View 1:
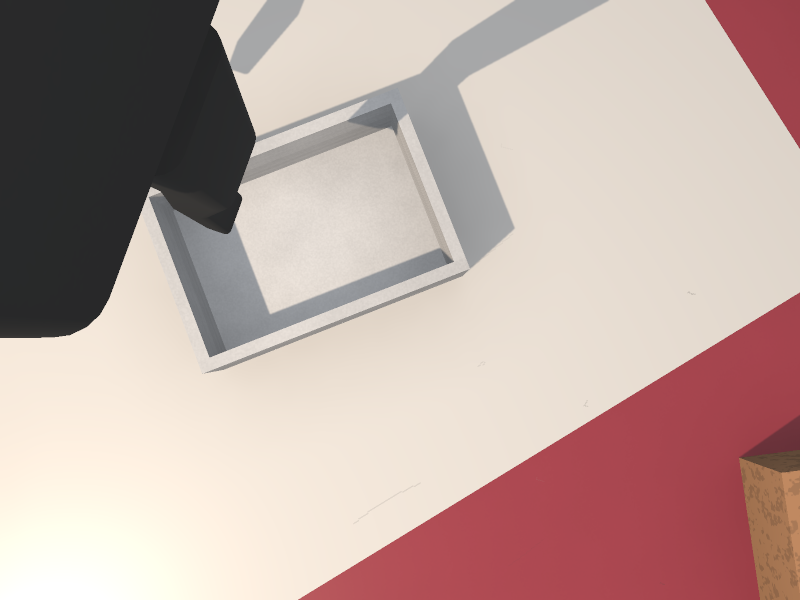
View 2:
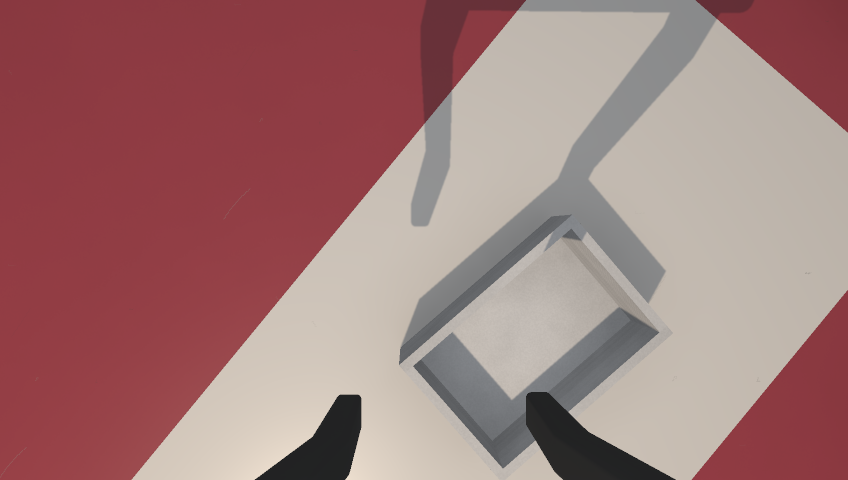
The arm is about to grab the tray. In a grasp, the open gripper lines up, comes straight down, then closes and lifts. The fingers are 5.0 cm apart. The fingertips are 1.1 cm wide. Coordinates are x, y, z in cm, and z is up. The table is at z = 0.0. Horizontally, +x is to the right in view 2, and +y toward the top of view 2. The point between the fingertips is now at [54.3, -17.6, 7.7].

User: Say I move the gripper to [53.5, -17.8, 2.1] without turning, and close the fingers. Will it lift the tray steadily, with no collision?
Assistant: Yes.

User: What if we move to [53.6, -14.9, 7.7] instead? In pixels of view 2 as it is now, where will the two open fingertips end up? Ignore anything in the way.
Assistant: [338, 322] and [503, 320]
